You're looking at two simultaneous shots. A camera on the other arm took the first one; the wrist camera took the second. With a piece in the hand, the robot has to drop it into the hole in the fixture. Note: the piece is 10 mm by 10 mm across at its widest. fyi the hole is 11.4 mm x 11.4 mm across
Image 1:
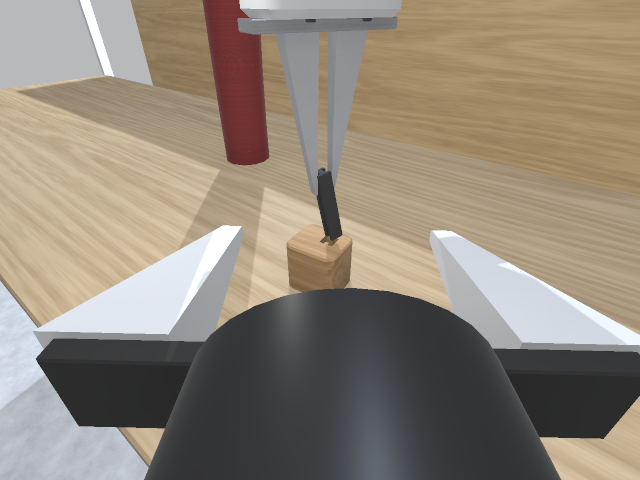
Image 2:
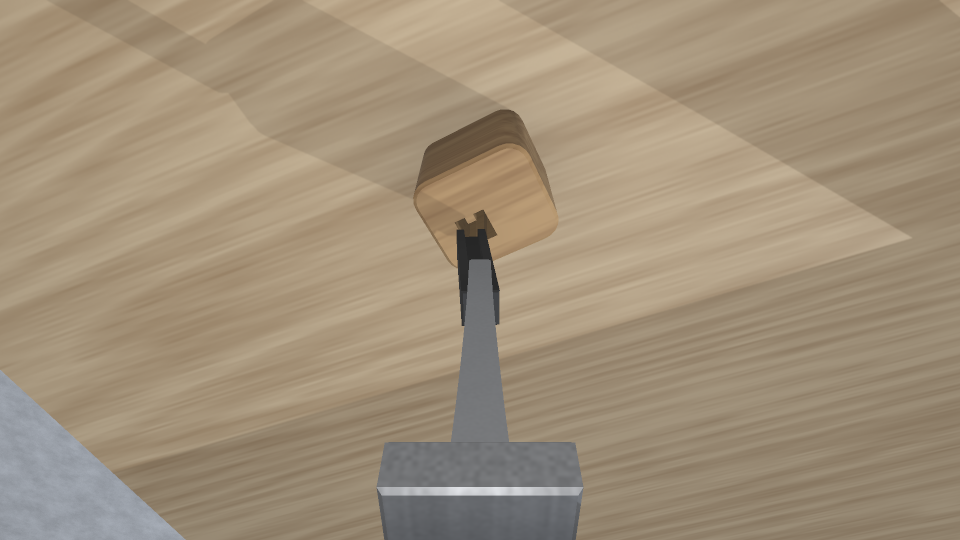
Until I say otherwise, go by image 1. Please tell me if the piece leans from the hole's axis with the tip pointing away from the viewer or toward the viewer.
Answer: Away
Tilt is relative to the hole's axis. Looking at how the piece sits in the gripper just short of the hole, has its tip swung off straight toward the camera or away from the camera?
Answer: Its tip has swung 3° away from the camera.
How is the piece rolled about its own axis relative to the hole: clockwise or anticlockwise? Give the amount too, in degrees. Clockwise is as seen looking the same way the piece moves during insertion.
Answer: Clockwise, 27 degrees
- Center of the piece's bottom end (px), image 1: [333, 235]
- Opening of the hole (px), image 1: [329, 240]
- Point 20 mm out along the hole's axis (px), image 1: [329, 218]
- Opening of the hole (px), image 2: [476, 228]
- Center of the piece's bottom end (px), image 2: [470, 242]
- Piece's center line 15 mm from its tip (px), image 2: [473, 256]
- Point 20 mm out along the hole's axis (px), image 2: [475, 257]
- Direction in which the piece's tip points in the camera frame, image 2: [-0.06, -0.36, 0.93]
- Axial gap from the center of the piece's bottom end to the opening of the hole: 0.0045 m
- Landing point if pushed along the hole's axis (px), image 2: [471, 236]
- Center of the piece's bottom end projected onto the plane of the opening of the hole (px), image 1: [333, 240]
